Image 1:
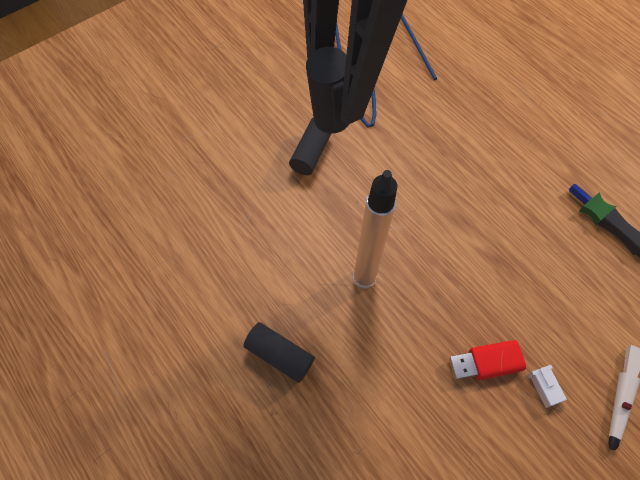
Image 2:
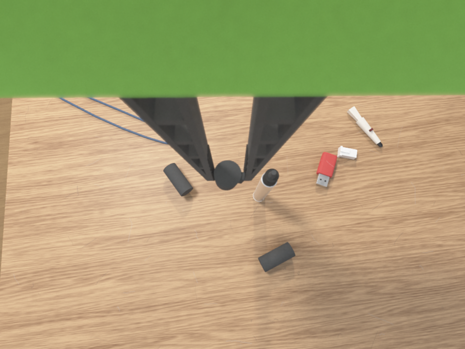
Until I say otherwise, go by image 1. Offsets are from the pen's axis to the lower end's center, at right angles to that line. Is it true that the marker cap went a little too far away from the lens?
Yes
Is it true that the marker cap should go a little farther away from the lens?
No
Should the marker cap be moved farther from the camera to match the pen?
No
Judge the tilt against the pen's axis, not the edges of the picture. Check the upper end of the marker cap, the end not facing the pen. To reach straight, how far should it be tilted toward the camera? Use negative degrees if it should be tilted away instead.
-6°
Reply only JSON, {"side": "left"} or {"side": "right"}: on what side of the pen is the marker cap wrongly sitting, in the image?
{"side": "left"}
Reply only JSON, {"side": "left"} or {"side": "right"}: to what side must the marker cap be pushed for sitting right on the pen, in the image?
{"side": "right"}
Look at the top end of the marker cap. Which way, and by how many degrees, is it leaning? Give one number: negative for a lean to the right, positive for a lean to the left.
+4°
